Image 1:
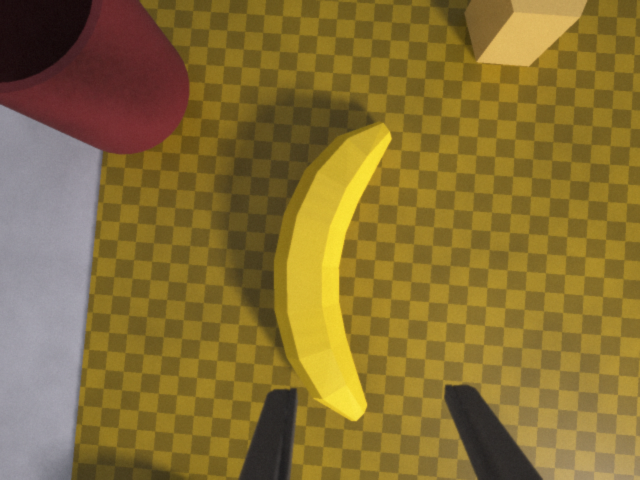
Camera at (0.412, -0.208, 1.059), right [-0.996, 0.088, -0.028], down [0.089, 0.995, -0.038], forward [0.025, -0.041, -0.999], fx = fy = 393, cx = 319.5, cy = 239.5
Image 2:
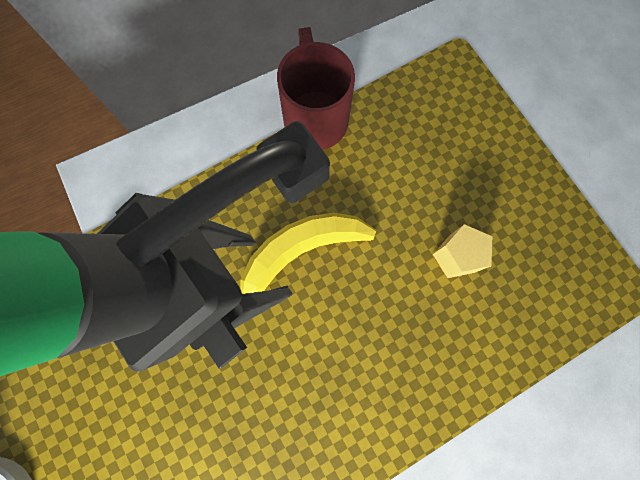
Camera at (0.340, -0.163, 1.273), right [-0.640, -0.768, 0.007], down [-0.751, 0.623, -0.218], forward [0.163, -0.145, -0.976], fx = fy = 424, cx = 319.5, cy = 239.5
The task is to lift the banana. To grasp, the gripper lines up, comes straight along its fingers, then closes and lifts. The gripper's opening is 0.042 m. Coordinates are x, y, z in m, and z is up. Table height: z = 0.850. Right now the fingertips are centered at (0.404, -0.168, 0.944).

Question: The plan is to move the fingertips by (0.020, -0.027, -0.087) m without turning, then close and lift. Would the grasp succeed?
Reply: Yes

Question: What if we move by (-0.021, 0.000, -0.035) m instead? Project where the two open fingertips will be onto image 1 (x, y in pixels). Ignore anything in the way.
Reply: (360, 356) and (472, 353)

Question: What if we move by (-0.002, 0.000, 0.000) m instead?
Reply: (305, 393) and (452, 390)

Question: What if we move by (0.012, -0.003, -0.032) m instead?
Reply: (271, 358) and (385, 356)

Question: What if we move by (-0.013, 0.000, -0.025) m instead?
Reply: (339, 365) and (459, 362)
